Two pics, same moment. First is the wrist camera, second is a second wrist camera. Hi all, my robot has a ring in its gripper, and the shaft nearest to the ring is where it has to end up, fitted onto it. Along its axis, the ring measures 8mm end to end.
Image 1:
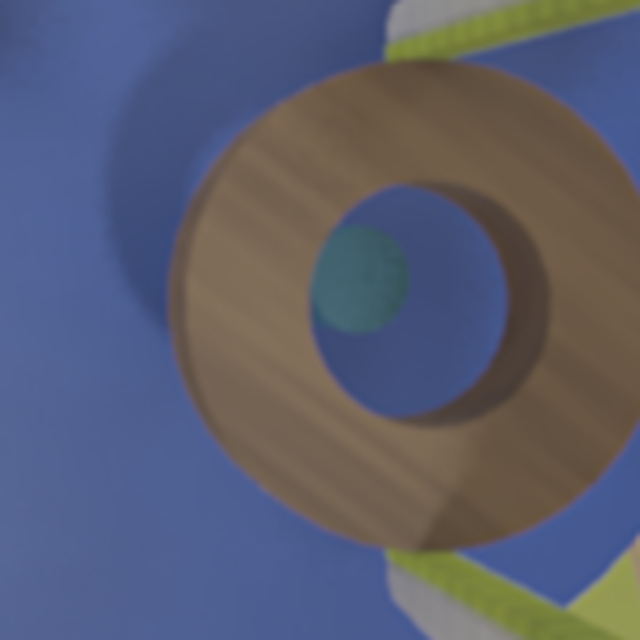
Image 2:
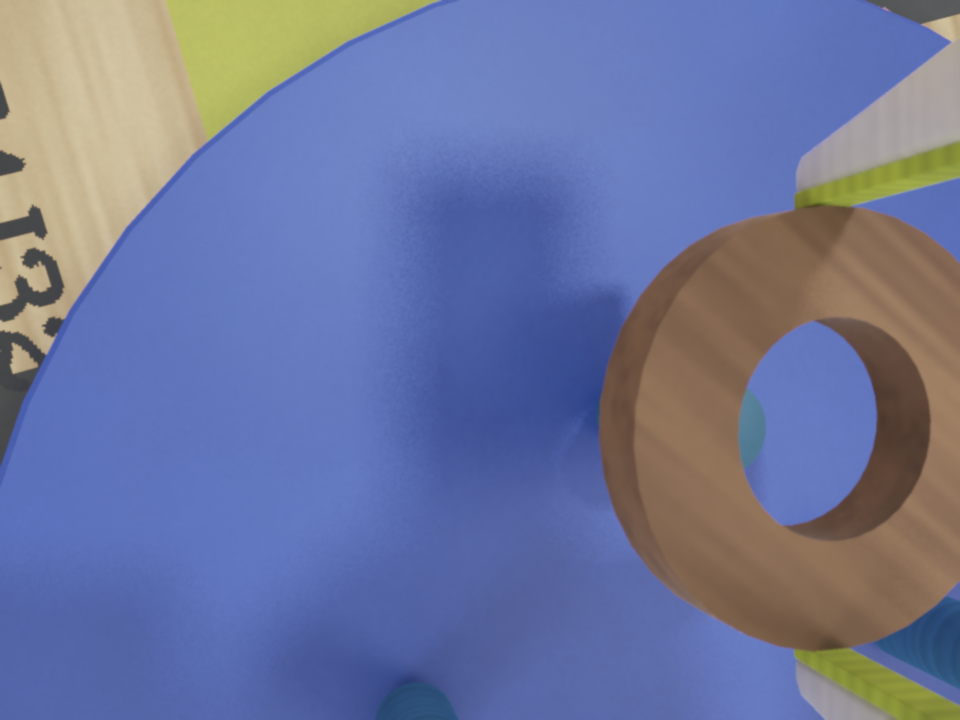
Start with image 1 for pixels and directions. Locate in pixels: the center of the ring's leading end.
(394, 300)
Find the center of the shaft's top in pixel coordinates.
(360, 279)
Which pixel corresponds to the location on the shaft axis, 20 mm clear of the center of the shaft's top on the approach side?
(464, 289)
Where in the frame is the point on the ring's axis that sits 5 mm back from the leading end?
(415, 302)
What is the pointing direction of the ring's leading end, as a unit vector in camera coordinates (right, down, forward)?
[-0.08, 0.03, 1.00]
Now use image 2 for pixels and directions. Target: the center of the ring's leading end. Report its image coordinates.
(788, 421)
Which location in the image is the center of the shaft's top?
(720, 427)
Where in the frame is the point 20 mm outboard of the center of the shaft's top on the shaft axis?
(805, 441)
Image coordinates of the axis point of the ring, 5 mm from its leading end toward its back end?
(817, 426)
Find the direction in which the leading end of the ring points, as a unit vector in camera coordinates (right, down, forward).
[-0.29, -0.03, 0.96]
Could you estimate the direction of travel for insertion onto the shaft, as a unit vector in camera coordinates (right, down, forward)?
[-0.19, 0.00, 0.98]
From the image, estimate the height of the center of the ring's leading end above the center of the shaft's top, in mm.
11.9 mm
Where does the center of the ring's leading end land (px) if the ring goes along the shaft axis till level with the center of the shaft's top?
(740, 415)
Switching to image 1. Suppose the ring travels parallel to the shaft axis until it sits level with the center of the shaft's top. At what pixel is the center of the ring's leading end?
(339, 293)
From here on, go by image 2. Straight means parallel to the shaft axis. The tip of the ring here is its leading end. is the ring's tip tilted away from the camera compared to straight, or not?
no
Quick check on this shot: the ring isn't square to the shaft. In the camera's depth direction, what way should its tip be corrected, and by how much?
Away from the camera, 7°
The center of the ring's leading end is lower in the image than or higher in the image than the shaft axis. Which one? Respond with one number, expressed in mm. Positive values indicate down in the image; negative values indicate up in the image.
-1.8
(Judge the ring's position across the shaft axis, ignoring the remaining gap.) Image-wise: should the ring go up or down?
Down
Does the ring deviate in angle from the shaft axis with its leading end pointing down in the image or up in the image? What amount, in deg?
Up, 1 degree
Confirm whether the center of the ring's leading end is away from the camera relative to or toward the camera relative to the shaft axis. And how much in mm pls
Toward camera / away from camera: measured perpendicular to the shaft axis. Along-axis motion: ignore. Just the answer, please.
Away, 2.1 mm
